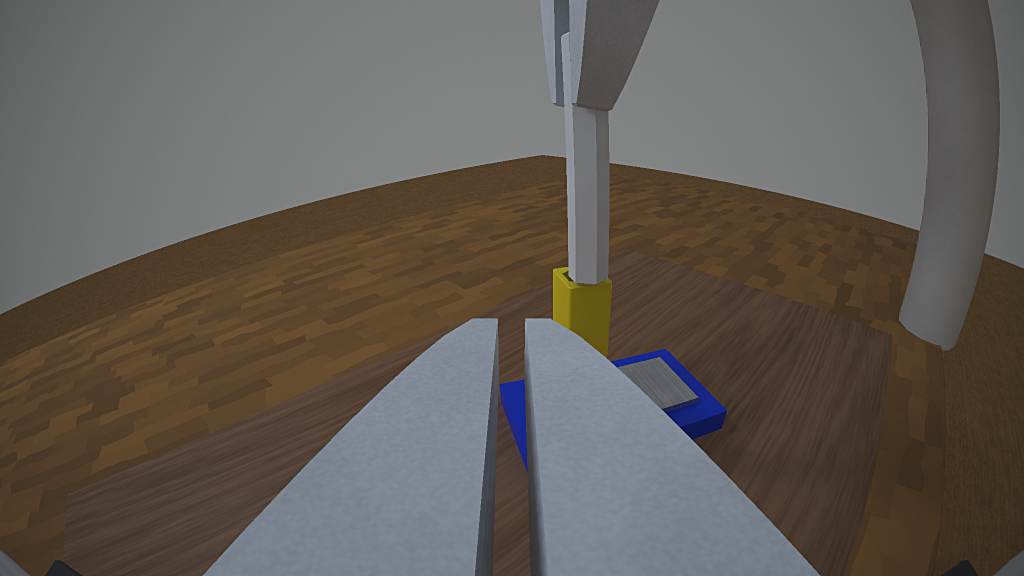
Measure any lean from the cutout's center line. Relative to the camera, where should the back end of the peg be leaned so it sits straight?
Toward the camera

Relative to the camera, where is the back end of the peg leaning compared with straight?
Away from the camera

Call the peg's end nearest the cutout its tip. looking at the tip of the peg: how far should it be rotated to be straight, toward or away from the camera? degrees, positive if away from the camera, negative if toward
+2°

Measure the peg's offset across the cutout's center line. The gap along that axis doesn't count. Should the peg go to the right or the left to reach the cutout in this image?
The left

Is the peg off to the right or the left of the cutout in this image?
The right

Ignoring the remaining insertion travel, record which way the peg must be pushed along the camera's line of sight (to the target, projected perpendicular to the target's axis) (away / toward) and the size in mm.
Away, 7.7 mm

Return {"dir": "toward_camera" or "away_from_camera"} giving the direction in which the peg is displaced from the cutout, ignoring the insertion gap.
{"dir": "toward_camera"}
